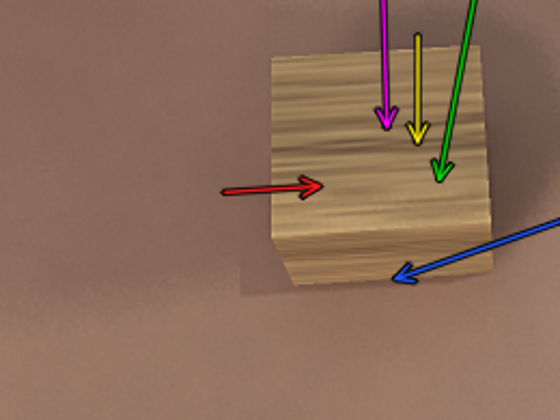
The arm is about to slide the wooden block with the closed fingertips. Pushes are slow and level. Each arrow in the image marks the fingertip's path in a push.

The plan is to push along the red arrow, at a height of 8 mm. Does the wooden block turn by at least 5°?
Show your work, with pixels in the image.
The push goes from (224, 192) to (319, 186).
In the image, it goes mostly right.
The center of mass is at (384, 167). Projected to the push's height, it's at (388, 183).
The push's line passes through the center of mass.
Pushing right, through the center of mass, slides it with almost no turn.
Answer: No.
